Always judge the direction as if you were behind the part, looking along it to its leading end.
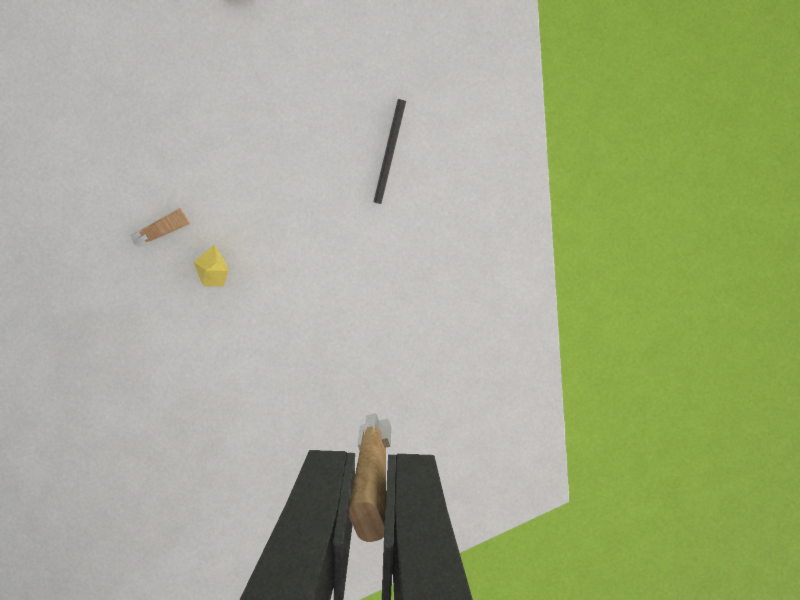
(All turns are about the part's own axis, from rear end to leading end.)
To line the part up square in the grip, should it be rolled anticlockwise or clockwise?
Clockwise
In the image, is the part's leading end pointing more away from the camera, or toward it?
Away
